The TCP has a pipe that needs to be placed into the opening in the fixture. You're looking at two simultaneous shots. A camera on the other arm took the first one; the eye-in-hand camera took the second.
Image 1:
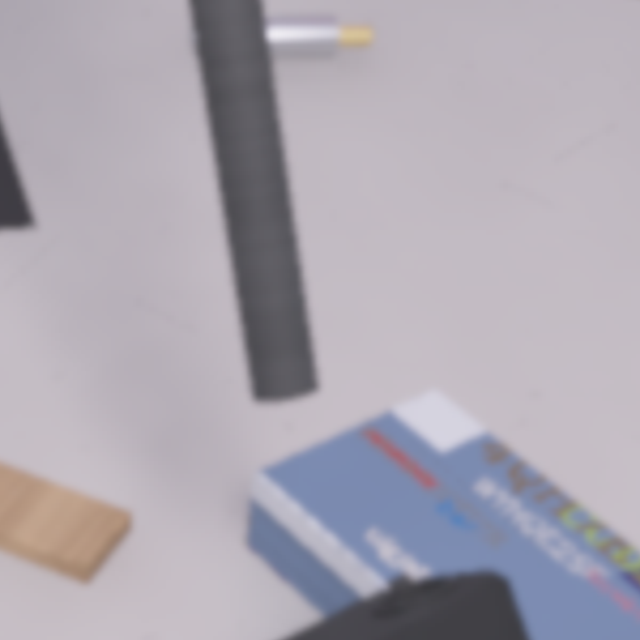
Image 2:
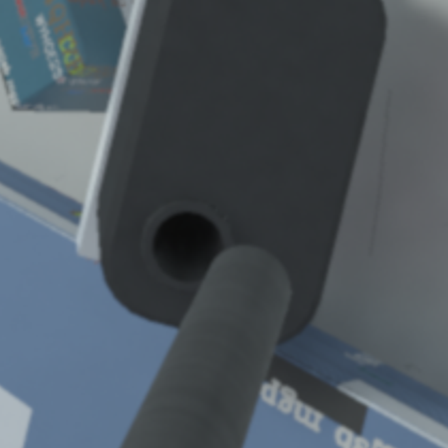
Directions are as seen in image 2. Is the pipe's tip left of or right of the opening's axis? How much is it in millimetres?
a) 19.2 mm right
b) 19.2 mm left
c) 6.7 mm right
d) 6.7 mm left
c
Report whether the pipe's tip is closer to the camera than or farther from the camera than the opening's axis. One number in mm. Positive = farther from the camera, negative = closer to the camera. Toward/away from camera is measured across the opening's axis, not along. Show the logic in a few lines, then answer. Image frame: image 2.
Image 2: tip at (248,286), opening at (187,246)
Image 1: tip at (285,393), opening at (413,591)
Let g be the gap along the axis, d the offset away from image 2's camera, and s the offset to the right in image 2
s ≈ 6.7 mm
In image 2 it looks 6.8 mm out along the axis: 0.31 g + 0.95 d - 0.04 s = 6.8
In image 1 it looks 37.1 mm out along the axis: 0.98 g + 0.17 d + 0.07 s = 37.1
Solving: g = 38.3 mm, d = -5.0 mm
So: -5.0
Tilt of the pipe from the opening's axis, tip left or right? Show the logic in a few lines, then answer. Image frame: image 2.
Tip at (248,286)
30 mm back along its center line: (212,375)
If it were straight, that would be at (283,377)
The difference has a component of 67.3 px left
At about 8.8 px/mm, that's 67.3 / 8.8 = 7.6 mm
Its back end leans asin(7.6 / 30) = 15° that way, so its tip points right
So: Right
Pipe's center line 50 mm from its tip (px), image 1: (236,71)
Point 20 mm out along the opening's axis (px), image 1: (371,478)
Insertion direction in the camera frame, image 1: [0.36, 0.91, 0.19]
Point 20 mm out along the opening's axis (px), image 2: (199,289)
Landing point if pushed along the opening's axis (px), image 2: (218,205)
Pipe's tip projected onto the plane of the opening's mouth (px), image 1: (367,610)
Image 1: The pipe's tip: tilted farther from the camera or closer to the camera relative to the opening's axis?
Farther
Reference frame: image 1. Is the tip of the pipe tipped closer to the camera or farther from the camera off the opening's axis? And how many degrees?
Farther, 10°
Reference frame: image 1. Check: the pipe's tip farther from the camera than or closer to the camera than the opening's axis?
Closer
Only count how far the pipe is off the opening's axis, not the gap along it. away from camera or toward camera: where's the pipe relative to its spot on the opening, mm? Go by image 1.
toward camera, 1.7 mm
